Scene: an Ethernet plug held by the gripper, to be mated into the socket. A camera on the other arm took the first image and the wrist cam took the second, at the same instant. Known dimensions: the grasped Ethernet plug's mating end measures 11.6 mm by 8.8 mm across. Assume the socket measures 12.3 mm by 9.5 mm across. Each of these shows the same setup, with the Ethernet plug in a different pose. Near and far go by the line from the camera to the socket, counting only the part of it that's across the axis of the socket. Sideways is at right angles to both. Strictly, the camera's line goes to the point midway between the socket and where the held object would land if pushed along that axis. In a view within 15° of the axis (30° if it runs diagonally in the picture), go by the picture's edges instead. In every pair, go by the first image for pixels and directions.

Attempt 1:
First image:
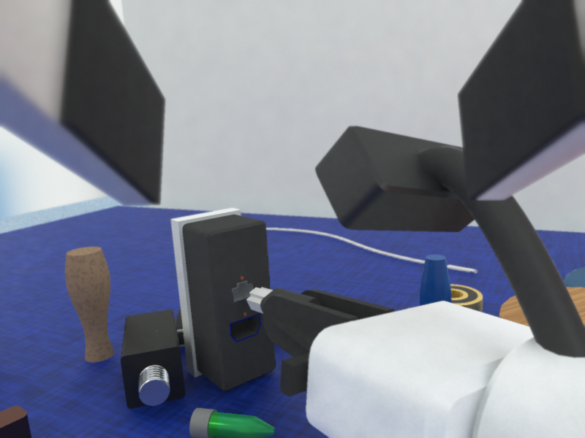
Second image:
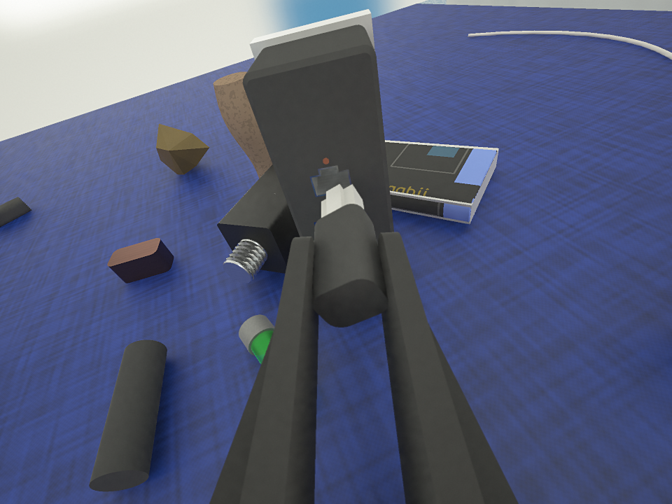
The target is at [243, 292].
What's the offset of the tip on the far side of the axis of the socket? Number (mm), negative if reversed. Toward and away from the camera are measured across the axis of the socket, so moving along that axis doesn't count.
3.5
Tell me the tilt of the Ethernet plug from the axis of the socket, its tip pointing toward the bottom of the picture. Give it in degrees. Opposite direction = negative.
4
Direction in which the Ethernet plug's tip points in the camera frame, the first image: [-0.63, -0.06, 0.77]

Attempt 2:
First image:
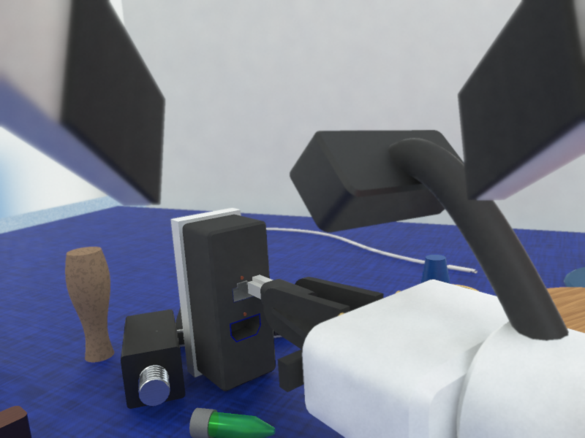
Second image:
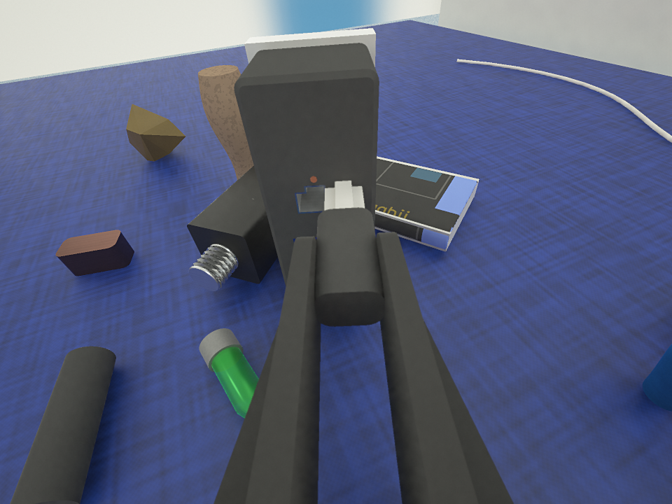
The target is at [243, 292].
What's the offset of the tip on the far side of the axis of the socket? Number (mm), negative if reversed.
6.2
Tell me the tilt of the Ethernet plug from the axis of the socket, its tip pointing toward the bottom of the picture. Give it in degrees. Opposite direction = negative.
0
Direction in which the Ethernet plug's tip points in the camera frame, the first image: [-0.61, -0.13, 0.78]
